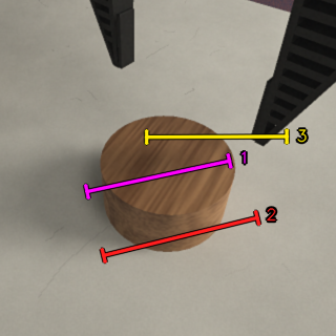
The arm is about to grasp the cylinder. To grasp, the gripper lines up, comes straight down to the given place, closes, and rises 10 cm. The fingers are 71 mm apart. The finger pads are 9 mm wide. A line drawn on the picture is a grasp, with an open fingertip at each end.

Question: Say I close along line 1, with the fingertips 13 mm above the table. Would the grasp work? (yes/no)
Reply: yes
